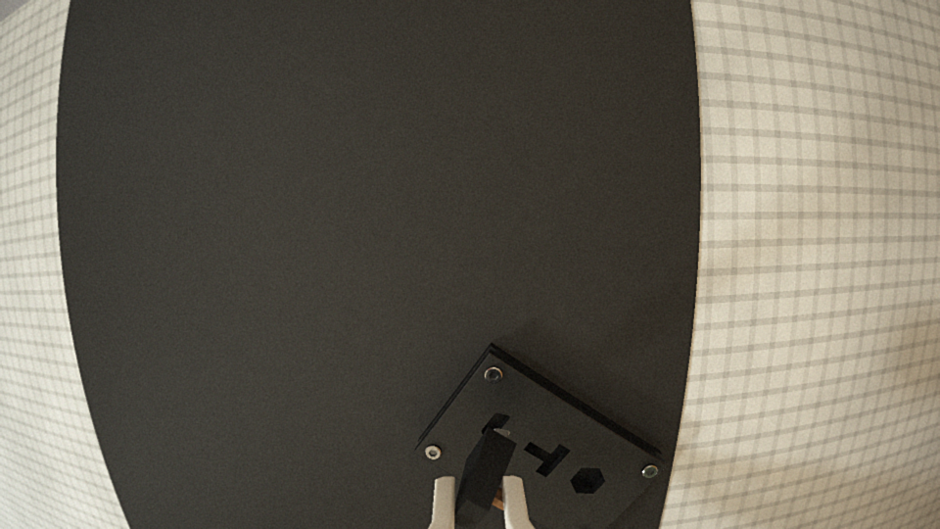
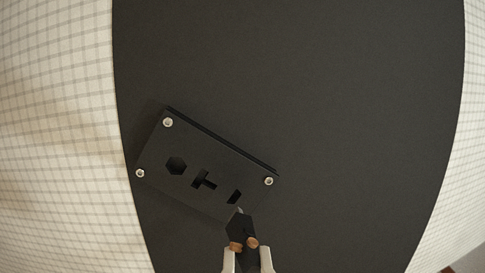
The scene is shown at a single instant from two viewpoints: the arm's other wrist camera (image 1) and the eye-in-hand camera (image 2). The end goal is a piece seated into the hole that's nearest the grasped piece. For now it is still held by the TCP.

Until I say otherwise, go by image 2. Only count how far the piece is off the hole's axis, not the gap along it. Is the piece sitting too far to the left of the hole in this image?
Yes

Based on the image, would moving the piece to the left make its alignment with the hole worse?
Yes

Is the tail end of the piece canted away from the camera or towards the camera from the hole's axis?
Away

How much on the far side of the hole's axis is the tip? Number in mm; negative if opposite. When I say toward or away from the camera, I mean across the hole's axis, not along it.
2

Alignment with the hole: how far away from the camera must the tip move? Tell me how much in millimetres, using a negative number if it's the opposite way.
-2

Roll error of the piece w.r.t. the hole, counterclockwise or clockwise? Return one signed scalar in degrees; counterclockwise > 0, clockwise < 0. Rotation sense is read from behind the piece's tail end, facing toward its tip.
5

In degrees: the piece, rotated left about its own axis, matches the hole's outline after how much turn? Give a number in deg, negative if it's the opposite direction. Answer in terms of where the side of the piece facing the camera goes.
-5

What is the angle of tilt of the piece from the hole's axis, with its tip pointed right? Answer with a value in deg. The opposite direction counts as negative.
-5

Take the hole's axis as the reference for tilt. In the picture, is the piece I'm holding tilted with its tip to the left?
Yes
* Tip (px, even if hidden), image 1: (494, 441)
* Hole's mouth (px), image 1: (494, 425)
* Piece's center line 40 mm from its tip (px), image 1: (472, 506)
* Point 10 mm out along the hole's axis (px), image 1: (493, 439)
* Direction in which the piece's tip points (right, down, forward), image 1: [0.18, -0.07, 0.98]
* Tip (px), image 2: (235, 213)
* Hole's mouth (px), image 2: (234, 197)
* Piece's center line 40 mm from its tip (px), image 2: (250, 264)
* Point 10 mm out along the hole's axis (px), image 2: (235, 206)
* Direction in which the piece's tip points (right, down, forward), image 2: [-0.21, -0.38, 0.90]
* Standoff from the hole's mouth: 15 mm
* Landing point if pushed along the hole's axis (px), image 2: (233, 200)
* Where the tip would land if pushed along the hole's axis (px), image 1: (496, 420)
